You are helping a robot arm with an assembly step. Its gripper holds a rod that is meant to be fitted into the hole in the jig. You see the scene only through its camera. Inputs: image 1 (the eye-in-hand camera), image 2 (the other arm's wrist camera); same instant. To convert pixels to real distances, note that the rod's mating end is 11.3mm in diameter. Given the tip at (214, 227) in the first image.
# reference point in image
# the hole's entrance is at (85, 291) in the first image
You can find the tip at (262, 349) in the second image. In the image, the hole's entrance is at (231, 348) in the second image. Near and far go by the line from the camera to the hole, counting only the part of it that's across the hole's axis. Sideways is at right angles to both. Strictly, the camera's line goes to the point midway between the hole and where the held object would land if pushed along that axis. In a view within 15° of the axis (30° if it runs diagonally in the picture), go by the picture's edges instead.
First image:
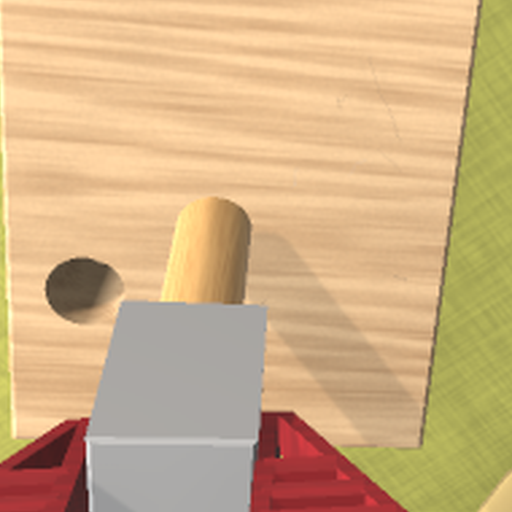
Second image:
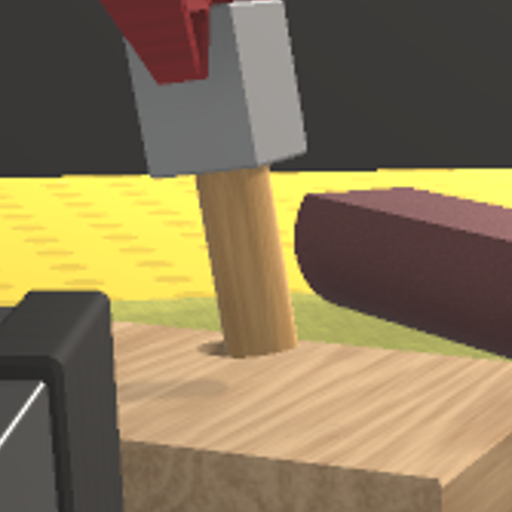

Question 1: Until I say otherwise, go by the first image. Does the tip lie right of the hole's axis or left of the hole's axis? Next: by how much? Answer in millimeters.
Right, 15.4 mm
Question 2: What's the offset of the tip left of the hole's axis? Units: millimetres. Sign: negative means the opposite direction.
-15.4
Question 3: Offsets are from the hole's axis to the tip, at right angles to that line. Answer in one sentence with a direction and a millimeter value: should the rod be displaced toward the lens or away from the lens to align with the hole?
It should be displaced 20.5 mm away from the lens.
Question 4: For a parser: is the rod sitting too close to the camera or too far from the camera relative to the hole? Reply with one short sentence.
It is too close to the camera.
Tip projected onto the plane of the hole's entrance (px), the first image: (217, 212)
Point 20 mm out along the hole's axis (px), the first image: (54, 359)
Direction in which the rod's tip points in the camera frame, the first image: [-0.12, -0.52, 0.85]
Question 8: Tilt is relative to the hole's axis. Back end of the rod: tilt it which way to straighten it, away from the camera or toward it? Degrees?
Toward the camera, 9°
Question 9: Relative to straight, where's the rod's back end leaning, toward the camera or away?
It's leaning away from the camera.
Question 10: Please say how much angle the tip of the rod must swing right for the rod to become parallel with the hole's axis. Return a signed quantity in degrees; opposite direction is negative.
4
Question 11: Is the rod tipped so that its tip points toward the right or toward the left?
Its tip points toward the left.
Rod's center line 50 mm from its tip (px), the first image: (174, 483)
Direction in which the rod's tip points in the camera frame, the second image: [0.14, 0.96, 0.26]
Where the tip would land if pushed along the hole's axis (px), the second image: (262, 383)
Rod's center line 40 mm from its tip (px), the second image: (217, 91)
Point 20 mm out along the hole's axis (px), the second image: (229, 231)
